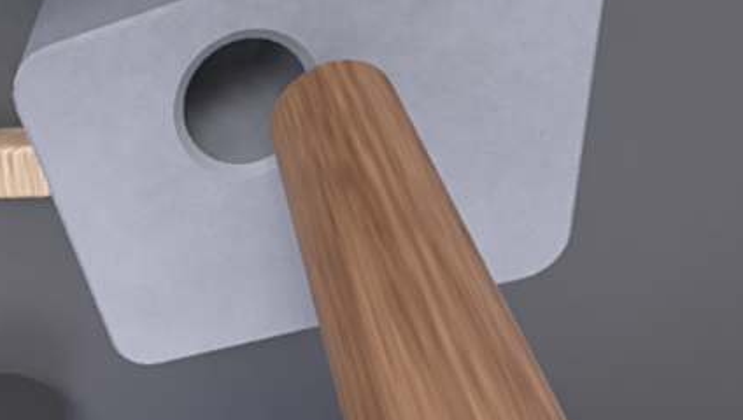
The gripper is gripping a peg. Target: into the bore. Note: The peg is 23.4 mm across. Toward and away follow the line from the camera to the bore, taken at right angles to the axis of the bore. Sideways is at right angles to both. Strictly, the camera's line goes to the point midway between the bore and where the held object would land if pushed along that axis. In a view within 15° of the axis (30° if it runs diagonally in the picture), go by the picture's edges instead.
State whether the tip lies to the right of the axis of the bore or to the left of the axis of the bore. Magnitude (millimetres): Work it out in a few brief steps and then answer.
Tip at [329, 113], bore at [247, 108]
Gap along the axis ≈ 3.6 mm
Pushed straight in, it lands at [325, 107]
Its miss has a component of 69.1 px to the right
Scale that way ≈ 5.47 px/mm
Offset = 69.1 / 5.47 = 12.6 mm
Answer: Right, 12.6 mm

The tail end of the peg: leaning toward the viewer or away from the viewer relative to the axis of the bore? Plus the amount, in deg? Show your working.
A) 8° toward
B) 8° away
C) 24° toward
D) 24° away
If it were straight, the peg would be seen about 26° from end-on
It's seen about 34° from end-on
Its tail end leans 34 - 26 = 8° away from the viewer, so its tip points toward the viewer
Answer: B

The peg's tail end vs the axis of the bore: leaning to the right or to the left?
Left
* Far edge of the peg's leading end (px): [347, 149]
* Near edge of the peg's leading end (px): [309, 74]
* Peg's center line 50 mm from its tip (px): [399, 298]
